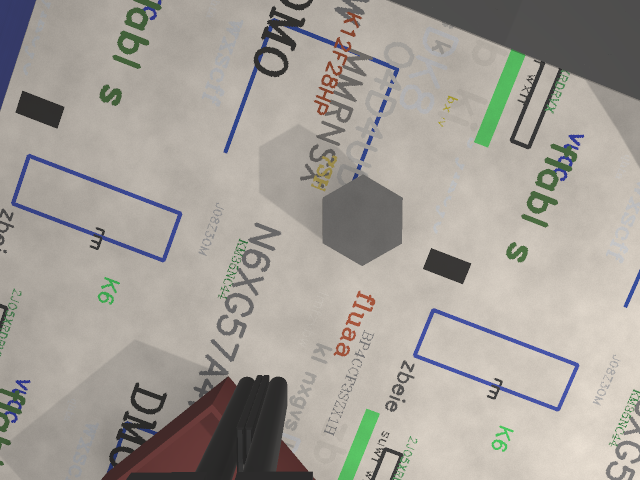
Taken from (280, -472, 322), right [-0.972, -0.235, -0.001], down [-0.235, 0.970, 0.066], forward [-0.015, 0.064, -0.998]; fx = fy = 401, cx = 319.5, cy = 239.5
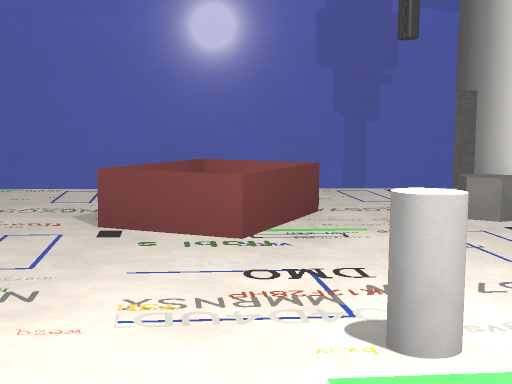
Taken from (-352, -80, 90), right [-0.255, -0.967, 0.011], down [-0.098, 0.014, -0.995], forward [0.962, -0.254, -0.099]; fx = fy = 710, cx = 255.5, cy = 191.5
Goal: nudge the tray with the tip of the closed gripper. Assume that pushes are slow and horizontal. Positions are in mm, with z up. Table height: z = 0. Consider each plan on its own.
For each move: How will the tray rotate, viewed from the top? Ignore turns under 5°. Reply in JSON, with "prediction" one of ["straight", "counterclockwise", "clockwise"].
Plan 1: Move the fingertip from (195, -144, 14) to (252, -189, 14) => {"prediction": "straight"}
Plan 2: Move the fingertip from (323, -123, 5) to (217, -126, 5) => {"prediction": "counterclockwise"}
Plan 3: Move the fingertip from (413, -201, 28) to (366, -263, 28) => {"prediction": "clockwise"}
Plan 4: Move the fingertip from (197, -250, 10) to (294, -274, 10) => {"prediction": "counterclockwise"}
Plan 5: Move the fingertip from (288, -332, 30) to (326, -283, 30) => {"prediction": "counterclockwise"}
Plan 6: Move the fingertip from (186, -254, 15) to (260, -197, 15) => {"prediction": "clockwise"}
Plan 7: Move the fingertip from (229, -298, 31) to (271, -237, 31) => {"prediction": "straight"}
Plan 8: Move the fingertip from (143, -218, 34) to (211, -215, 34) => {"prediction": "clockwise"}
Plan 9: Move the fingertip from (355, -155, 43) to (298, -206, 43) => {"prediction": "straight"}
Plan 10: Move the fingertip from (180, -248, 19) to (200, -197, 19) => {"prediction": "clockwise"}
